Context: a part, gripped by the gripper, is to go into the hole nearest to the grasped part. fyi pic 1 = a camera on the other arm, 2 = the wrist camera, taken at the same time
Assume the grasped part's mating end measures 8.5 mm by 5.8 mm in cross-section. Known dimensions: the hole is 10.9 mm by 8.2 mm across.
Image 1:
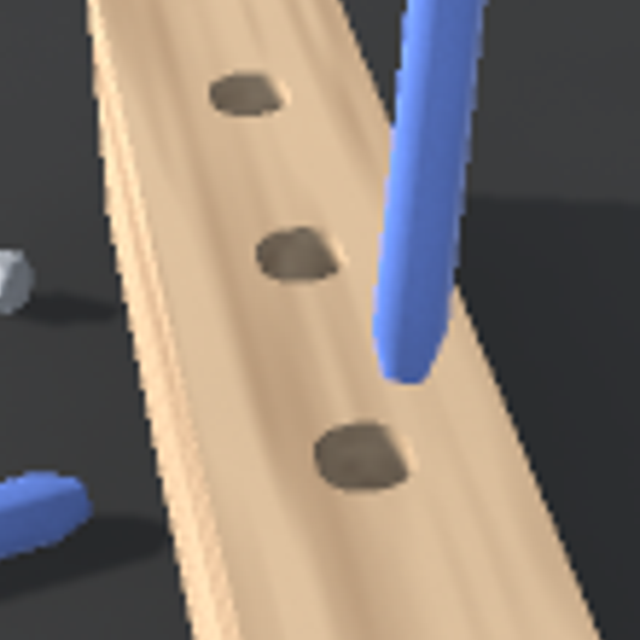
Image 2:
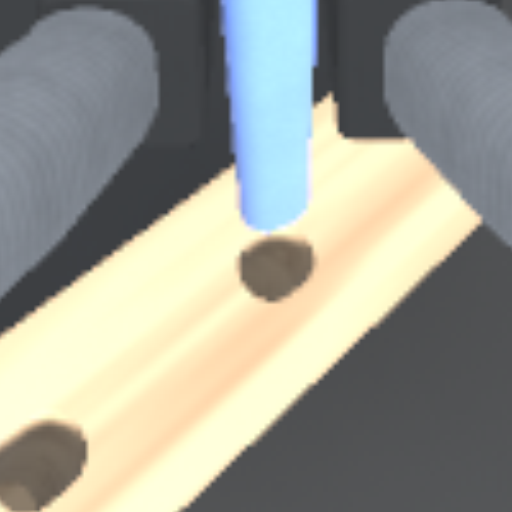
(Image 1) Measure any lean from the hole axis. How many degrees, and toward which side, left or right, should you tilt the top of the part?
9 degrees, left

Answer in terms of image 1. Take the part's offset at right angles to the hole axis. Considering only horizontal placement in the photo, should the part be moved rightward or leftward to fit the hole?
It should be moved leftward.

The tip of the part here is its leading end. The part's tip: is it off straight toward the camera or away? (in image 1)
Toward, by 16°.

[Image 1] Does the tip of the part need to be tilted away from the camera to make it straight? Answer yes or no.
yes

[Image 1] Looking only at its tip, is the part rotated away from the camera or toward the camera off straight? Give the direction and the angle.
Toward the camera, 16°
